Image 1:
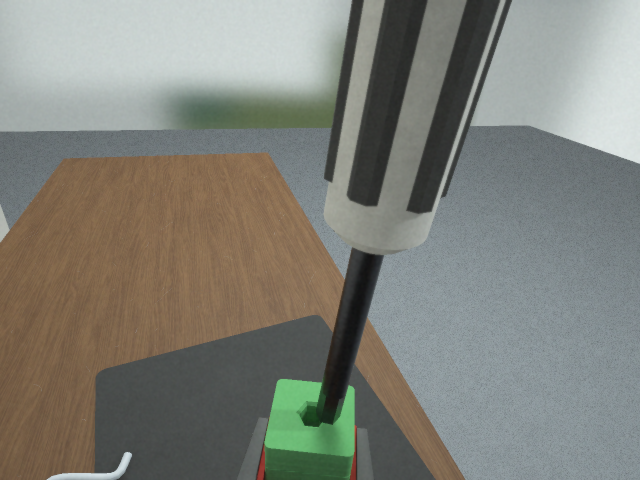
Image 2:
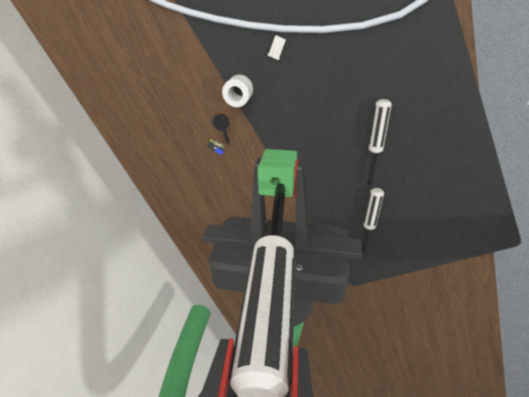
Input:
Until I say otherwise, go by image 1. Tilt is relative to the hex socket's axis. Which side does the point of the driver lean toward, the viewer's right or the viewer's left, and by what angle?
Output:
The viewer's left, 5.1°

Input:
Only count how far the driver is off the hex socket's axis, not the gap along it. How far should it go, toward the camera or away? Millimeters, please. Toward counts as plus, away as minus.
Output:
-1.4 mm

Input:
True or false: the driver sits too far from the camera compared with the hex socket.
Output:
False

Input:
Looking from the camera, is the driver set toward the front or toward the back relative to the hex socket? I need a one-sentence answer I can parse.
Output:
It is set toward the front.

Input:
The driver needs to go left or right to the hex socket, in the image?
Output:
Left

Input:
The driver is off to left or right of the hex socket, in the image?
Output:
Right

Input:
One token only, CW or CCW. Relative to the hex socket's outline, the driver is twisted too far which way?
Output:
CW

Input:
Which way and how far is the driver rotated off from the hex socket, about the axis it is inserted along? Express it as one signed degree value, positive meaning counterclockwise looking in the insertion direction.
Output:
-4.1°

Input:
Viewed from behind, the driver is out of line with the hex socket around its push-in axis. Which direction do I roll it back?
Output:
Counterclockwise
